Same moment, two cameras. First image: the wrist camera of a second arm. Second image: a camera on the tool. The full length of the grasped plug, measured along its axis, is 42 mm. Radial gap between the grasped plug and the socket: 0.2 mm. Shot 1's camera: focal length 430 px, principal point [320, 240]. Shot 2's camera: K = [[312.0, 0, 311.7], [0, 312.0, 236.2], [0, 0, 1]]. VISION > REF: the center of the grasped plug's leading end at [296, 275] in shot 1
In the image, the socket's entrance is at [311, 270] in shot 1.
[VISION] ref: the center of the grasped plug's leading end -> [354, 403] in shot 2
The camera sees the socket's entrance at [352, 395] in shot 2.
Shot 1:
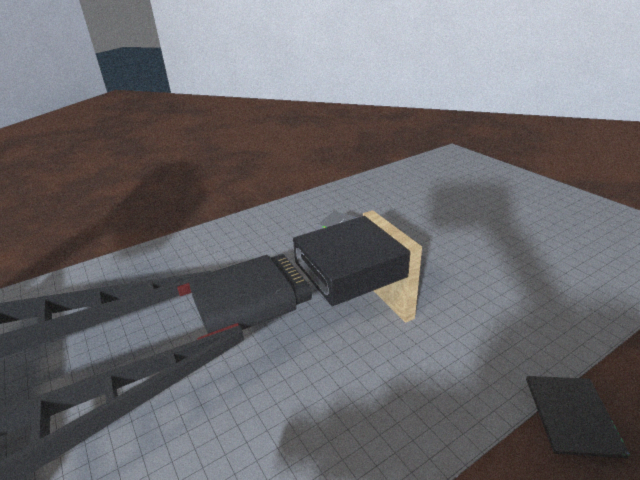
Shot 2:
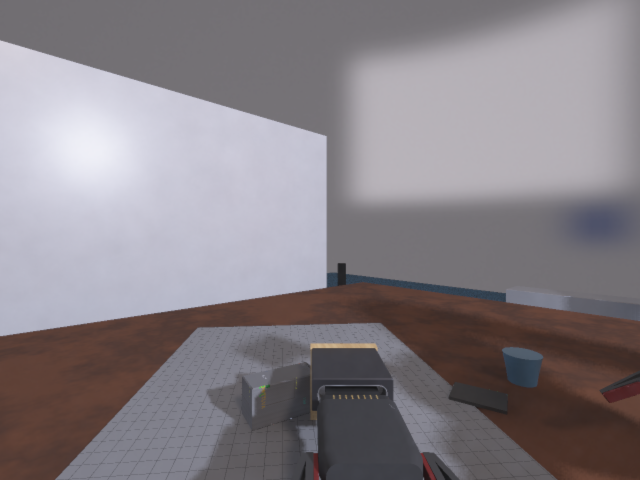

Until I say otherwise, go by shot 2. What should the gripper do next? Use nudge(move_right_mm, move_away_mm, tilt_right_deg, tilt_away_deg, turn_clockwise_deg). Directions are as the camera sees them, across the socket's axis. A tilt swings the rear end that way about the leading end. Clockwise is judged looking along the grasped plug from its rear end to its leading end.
nudge(0.0, 0.0, 0, 0, 0)
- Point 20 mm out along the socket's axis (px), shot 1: [268, 285]
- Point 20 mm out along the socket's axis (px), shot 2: [359, 421]
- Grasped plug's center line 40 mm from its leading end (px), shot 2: [373, 475]
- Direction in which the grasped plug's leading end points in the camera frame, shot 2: [0.00, 0.00, 1.00]
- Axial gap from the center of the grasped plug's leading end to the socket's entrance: 7.1 mm
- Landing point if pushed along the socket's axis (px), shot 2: [352, 395]
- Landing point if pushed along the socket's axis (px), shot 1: [311, 270]
